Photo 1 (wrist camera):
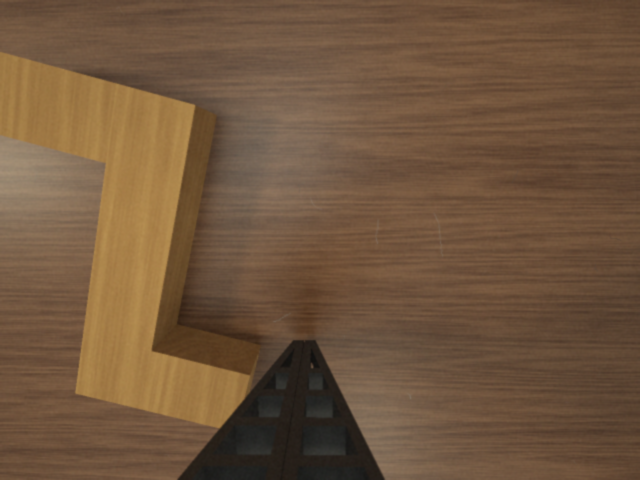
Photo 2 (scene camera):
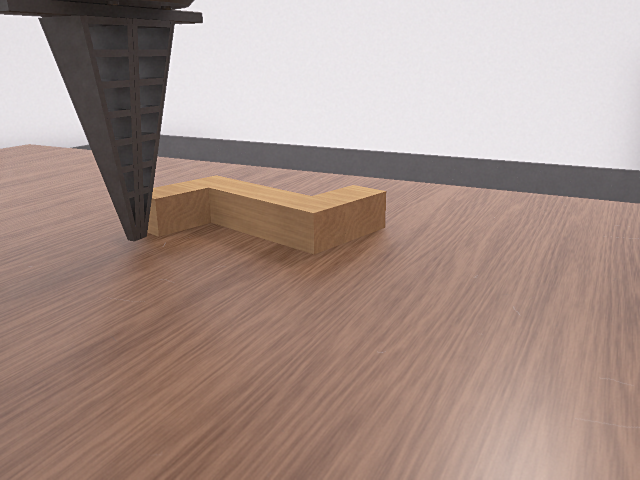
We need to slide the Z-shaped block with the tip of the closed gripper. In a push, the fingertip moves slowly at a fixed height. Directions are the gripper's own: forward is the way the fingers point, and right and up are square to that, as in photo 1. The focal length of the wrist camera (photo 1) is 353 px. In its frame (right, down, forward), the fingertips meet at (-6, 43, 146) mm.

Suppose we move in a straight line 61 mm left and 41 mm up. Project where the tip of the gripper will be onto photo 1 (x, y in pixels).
(147, 249)

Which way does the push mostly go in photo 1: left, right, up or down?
left

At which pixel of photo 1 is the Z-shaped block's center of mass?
(146, 254)

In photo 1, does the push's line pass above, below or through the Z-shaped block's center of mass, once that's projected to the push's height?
Through it

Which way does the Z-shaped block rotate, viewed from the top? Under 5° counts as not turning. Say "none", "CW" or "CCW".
none
